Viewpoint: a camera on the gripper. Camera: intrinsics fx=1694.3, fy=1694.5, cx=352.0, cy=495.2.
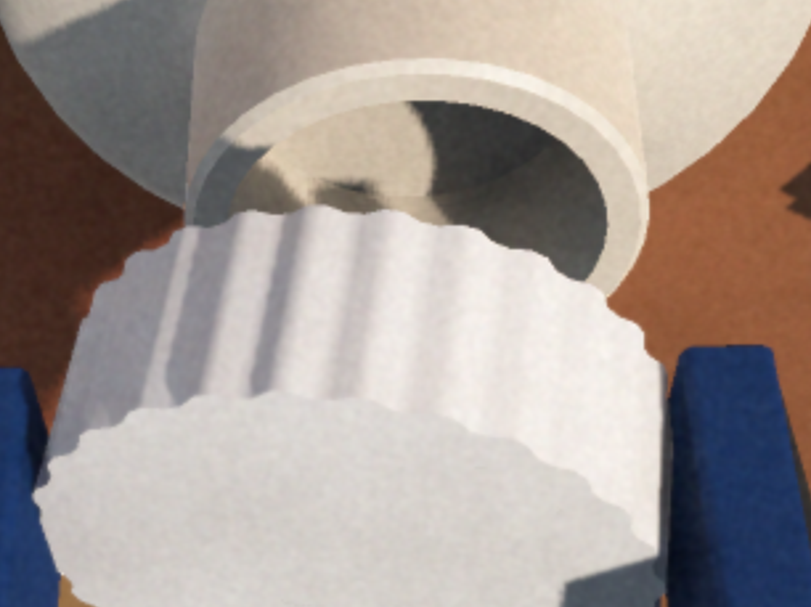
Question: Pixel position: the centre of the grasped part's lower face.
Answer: [372, 405]

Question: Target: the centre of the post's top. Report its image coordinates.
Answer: [416, 238]

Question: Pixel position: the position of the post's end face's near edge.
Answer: [415, 74]

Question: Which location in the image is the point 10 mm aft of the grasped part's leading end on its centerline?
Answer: [354, 516]

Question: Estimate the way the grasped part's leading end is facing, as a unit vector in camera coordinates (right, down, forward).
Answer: [0.14, -0.85, 0.51]

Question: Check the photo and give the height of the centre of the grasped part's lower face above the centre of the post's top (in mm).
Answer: 17 mm

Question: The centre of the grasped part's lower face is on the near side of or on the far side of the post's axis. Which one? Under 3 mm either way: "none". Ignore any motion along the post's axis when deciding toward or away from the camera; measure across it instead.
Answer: none

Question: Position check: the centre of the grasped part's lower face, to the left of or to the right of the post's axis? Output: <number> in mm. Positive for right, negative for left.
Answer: -4

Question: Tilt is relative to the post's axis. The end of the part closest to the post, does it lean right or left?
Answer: It leans right.
